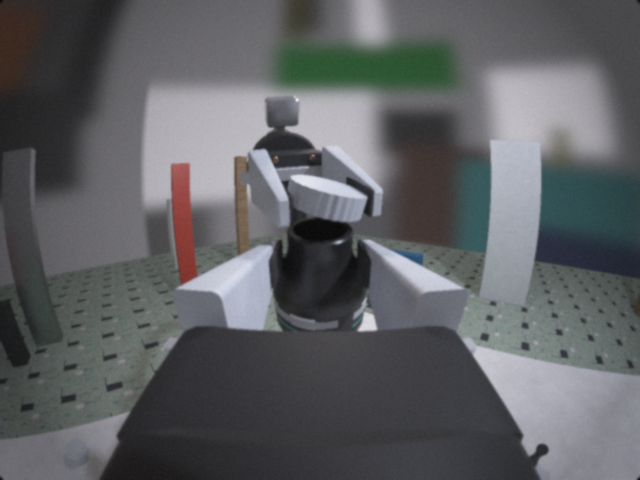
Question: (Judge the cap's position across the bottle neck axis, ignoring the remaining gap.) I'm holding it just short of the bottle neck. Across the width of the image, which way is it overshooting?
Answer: To the right.
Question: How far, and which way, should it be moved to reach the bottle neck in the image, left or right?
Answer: 2.1 mm left
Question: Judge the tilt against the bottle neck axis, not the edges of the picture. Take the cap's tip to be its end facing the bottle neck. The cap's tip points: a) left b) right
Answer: a
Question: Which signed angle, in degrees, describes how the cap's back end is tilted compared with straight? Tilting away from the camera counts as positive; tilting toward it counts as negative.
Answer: +4°
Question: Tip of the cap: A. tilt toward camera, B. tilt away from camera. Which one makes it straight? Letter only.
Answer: B
